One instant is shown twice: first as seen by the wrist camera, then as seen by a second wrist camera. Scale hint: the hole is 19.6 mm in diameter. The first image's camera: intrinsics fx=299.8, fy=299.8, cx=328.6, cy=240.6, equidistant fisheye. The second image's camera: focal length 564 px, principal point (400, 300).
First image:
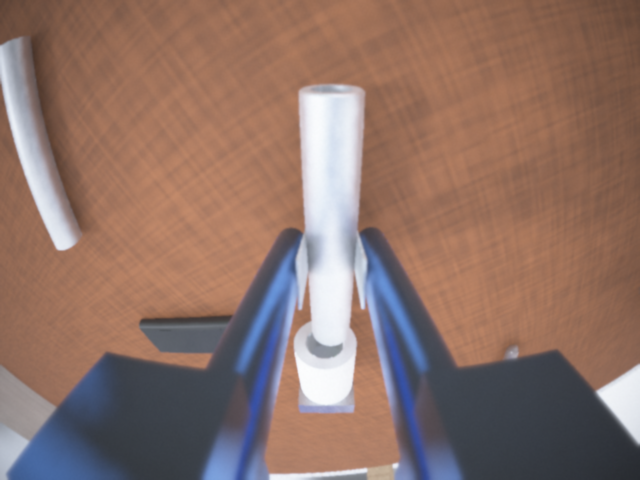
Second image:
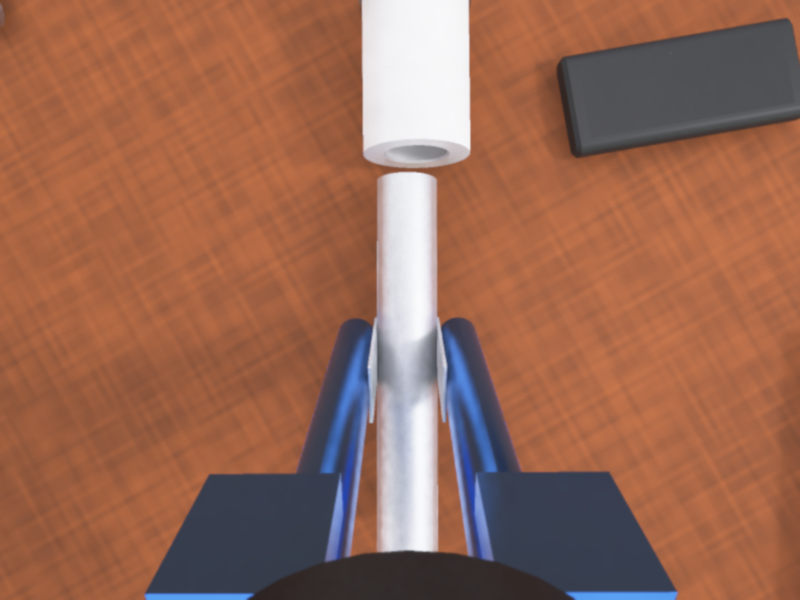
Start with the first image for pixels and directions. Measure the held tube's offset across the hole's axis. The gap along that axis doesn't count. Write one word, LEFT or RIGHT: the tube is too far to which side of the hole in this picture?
RIGHT
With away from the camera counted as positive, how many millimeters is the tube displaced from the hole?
2.6 mm
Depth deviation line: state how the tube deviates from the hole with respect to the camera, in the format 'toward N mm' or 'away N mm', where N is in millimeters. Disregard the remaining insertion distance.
away 2.6 mm
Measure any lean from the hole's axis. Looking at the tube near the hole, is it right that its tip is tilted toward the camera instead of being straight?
No
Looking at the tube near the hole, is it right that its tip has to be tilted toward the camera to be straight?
Yes
